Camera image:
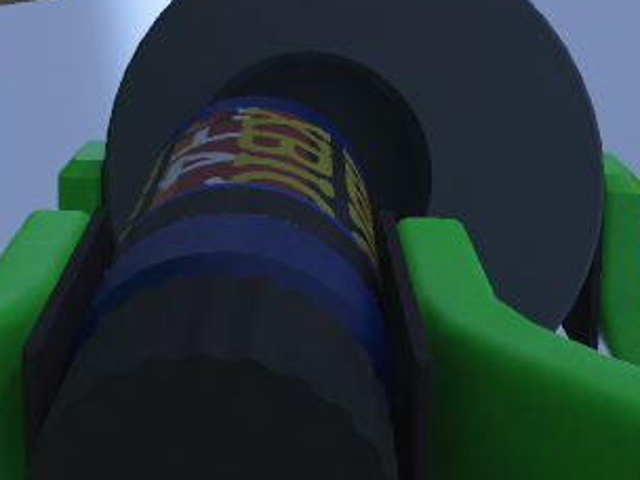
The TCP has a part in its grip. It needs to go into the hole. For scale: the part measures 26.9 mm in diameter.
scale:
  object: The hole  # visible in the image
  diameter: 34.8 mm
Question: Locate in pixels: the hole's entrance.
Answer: x=308, y=173
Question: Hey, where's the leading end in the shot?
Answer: x=258, y=195
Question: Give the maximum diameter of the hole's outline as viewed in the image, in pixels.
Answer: 249
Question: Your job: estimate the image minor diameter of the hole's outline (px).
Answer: 243
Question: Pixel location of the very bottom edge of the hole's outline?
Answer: x=309, y=299
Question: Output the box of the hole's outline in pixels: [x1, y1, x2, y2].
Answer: [187, 51, 431, 298]
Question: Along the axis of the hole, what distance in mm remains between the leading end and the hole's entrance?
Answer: Can't tell exactly from nearly end-on: about 7 to 23 mm. A side view would settle it.
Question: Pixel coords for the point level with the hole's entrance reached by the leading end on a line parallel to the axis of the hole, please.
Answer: x=264, y=185
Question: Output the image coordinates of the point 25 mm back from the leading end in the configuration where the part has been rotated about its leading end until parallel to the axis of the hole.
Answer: x=247, y=214
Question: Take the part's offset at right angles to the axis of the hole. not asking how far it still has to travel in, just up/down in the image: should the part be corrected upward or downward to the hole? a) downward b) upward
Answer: b
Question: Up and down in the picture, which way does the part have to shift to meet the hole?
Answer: Up
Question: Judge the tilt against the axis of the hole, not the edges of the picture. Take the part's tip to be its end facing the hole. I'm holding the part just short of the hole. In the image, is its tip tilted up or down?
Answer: Up
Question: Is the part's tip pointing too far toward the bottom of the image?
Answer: No
